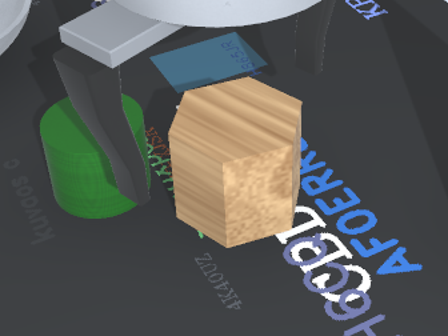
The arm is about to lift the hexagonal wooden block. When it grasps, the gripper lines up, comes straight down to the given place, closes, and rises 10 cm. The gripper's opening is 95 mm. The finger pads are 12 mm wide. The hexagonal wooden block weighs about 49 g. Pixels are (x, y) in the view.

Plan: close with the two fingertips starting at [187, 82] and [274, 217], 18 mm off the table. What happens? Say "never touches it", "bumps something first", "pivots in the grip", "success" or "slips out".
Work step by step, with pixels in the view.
Way in: clear.
The fingers overlap it by 26 mm from their tips.
Width at the pads: 46 mm
Once gripped, the pads press on it head-on.
Weight: about 49 g
Center of mass: [238, 160], 2 mm horizontally from the middle of where it's gripped
The pads can hold that.
Answer: success
